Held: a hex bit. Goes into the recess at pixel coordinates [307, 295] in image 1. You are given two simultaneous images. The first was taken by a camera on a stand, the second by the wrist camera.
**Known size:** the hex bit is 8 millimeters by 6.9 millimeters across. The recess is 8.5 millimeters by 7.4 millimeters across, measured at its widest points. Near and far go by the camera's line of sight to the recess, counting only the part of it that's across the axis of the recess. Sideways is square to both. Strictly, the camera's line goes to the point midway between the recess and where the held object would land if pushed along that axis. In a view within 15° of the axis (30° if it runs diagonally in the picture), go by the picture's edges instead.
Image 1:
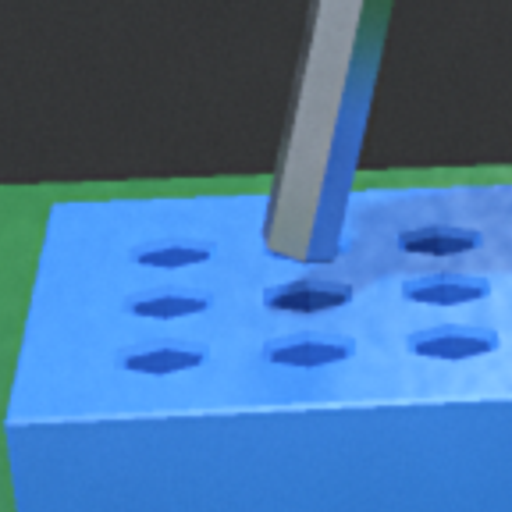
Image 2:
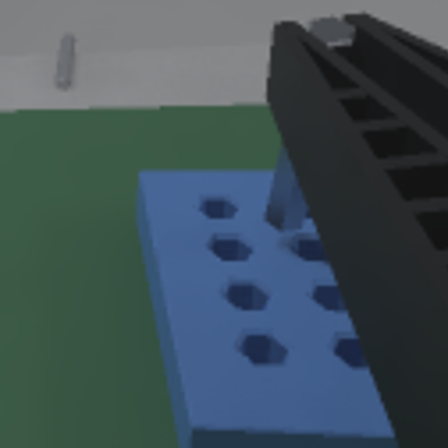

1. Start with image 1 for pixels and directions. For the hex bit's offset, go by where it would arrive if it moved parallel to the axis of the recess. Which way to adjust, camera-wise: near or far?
Far.

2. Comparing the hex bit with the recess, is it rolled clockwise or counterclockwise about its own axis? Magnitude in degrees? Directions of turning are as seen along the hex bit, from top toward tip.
10 deg counterclockwise

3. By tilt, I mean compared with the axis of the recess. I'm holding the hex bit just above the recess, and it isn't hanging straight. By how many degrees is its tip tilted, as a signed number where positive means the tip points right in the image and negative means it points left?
-16°

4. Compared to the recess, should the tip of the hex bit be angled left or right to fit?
Right.

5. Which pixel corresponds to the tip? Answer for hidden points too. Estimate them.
(297, 251)

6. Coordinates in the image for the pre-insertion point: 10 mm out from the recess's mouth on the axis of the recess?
(300, 201)

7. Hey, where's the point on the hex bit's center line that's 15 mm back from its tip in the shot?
(328, 109)

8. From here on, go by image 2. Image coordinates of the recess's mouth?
(314, 247)

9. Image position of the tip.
(284, 218)

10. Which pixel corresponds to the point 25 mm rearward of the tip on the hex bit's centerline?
(304, 136)

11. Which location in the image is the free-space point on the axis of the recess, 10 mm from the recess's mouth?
(320, 207)

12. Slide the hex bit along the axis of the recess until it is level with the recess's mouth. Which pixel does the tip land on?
(280, 245)

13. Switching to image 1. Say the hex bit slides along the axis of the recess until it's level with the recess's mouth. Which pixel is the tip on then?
(302, 316)
